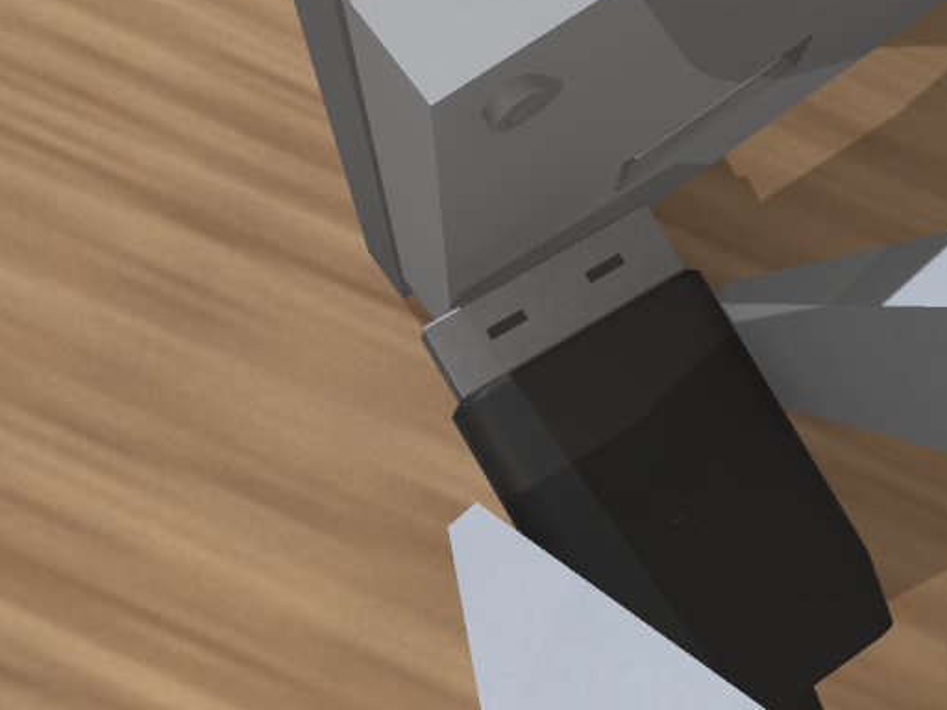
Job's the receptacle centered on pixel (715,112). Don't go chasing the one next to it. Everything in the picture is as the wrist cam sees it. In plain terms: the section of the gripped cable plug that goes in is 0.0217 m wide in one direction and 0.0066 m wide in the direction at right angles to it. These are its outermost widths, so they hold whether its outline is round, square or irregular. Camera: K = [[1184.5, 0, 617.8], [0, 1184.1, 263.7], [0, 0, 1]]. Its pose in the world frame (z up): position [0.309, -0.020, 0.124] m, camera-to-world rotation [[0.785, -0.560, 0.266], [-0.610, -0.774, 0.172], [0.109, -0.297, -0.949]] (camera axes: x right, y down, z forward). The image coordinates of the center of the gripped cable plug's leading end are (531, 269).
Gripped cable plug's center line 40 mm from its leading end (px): (773, 677)
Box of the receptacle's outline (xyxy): [617, 32, 814, 190]
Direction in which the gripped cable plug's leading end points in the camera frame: [-0.51, -0.86, 0.06]
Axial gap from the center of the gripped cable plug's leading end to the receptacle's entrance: 3 mm
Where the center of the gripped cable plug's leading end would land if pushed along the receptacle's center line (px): (511, 243)

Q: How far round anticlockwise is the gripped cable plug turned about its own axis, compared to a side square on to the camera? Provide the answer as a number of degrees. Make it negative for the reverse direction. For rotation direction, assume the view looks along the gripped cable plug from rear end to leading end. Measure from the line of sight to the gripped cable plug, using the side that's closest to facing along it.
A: -11

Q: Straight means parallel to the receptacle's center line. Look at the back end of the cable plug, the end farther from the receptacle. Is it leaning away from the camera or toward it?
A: Away

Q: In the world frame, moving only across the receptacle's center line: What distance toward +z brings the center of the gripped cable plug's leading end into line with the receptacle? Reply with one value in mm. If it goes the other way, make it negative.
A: -3

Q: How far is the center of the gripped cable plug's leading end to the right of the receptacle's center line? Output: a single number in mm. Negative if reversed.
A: -22

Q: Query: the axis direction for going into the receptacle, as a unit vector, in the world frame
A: [0.00, 1.00, 0.00]

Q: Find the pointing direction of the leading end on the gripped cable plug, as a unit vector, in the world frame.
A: [0.09, 0.99, 0.15]

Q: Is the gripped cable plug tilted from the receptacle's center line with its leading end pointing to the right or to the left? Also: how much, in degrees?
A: Right, 8°

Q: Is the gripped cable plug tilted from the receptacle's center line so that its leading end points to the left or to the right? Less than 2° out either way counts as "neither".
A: Right

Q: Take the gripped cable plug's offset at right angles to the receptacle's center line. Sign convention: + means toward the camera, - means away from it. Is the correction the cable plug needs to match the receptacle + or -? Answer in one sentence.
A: The correction is -.

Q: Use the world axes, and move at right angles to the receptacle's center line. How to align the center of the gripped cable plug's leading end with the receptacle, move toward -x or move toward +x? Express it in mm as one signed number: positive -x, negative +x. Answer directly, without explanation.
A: -24
